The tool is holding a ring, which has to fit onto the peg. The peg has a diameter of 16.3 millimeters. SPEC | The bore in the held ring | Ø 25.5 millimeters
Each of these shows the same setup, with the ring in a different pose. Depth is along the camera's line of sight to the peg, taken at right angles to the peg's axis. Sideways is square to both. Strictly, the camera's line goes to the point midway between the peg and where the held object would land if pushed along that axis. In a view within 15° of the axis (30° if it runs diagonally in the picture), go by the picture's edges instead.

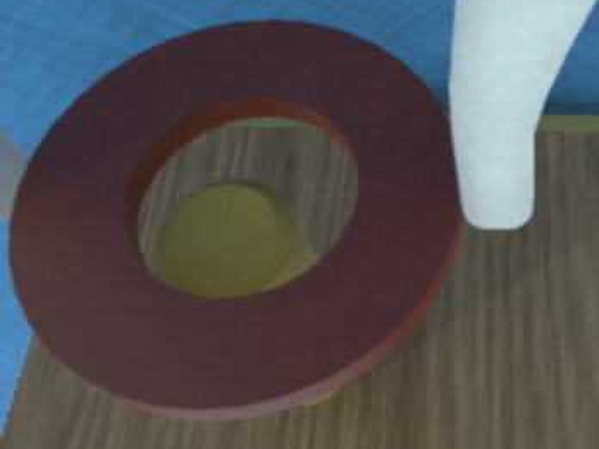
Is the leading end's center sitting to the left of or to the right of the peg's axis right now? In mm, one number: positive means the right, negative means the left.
4.2

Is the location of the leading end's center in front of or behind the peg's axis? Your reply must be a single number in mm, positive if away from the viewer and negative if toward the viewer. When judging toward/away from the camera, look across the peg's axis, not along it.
0.5

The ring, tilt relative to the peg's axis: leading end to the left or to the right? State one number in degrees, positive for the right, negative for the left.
0

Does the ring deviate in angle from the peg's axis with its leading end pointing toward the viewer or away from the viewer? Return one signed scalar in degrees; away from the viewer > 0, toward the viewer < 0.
0
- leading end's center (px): (252,209)
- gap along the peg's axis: 0.2 mm

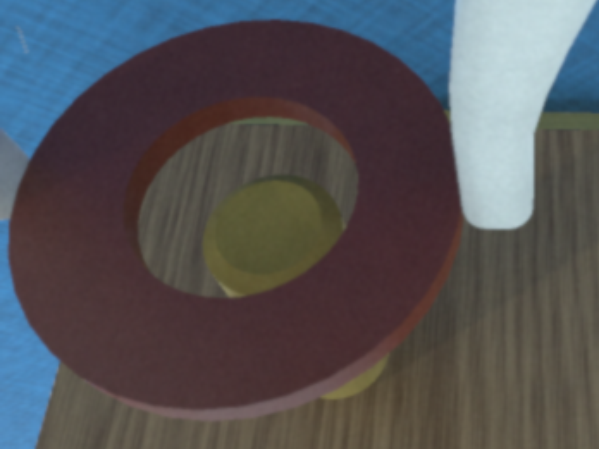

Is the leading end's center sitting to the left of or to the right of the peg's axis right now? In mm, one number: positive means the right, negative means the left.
-0.6

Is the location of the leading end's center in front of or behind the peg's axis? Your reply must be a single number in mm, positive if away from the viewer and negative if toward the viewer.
2.0

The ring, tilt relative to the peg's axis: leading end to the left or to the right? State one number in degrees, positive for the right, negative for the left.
0

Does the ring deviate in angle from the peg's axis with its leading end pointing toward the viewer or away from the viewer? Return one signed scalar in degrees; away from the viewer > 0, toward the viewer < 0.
0
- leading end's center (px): (252,209)
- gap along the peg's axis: 1.7 mm

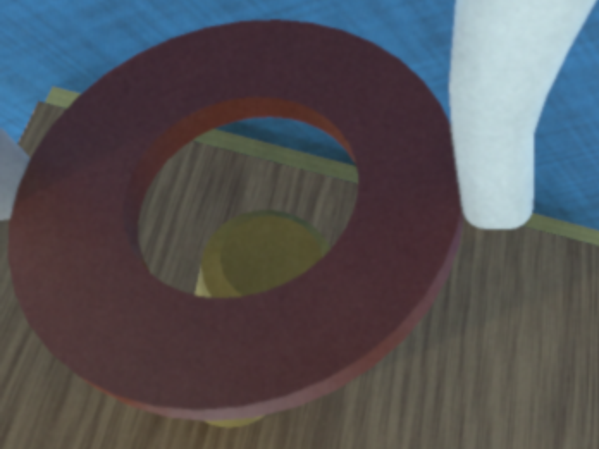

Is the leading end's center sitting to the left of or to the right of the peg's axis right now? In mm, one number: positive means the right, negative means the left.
-3.8

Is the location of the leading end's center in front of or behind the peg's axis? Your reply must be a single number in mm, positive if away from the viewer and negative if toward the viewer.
0.7

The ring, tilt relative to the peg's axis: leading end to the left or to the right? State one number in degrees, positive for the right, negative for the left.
21

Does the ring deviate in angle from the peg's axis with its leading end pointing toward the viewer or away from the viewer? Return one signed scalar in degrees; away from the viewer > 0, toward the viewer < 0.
6
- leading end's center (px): (252,209)
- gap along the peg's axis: 9.8 mm
